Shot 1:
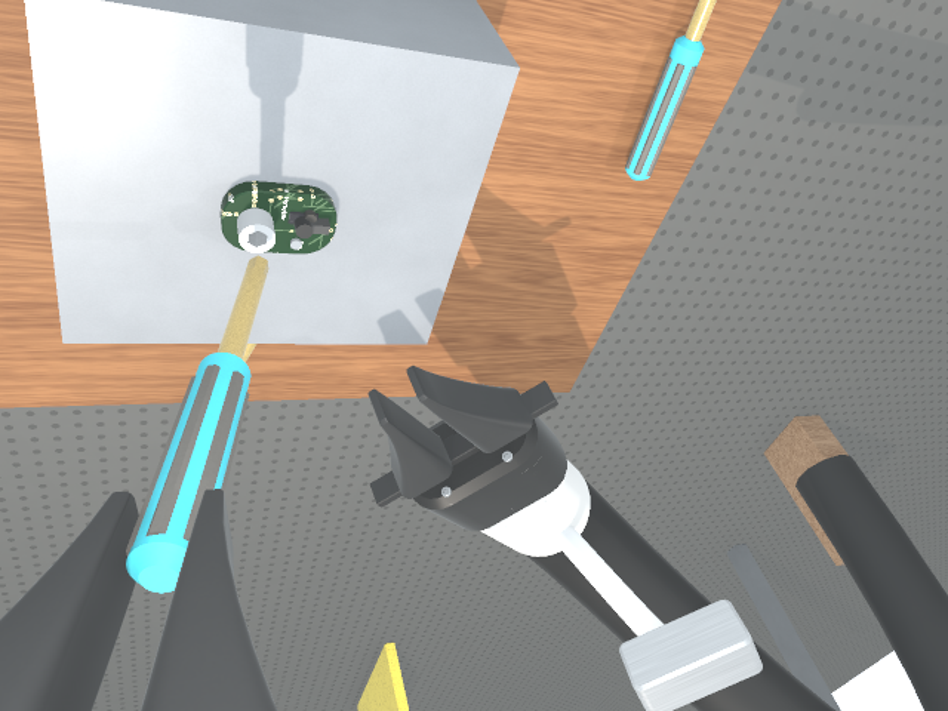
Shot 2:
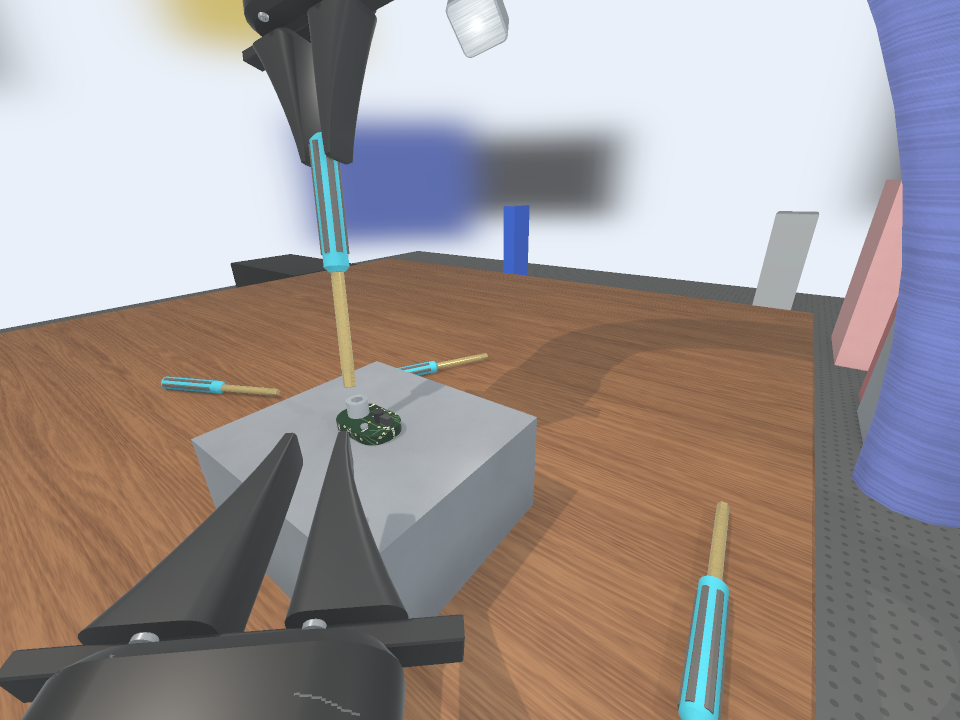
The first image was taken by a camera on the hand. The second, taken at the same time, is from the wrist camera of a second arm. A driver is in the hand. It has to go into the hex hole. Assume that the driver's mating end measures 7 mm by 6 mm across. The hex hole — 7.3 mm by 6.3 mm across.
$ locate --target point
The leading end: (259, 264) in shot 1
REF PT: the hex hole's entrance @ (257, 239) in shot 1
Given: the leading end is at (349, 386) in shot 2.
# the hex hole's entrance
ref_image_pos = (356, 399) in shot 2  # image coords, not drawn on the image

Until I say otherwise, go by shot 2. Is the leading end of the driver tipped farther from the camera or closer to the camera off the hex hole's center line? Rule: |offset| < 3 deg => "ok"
closer

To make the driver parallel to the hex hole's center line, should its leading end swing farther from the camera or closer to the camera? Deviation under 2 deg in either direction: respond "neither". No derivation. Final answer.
farther

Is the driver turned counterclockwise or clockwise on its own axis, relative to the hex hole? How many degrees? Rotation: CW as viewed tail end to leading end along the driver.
counterclockwise, 11 deg

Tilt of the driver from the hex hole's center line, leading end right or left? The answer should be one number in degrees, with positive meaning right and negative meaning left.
-3

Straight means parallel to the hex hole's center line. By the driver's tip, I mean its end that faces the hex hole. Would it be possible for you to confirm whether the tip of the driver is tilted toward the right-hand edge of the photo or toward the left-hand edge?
It is tilted toward the left-hand edge.

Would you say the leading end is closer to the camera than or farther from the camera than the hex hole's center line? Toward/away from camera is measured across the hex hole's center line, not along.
closer
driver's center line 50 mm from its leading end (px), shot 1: (235, 340)
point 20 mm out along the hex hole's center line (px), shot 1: (263, 276)
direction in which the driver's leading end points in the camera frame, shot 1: [-0.10, -0.53, 0.84]
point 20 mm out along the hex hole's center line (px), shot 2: (351, 368)
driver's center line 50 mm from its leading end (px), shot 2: (340, 298)
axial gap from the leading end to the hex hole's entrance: 9.7 mm
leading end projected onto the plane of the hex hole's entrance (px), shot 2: (352, 401)
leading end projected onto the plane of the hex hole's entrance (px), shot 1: (256, 246)

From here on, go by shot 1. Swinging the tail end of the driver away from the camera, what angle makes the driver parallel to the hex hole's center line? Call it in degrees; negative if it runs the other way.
15

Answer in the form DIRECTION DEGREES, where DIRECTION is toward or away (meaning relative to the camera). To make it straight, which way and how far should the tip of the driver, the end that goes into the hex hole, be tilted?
toward 15

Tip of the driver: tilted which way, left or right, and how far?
11° to the right

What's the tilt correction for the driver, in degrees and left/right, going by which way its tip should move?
11° left
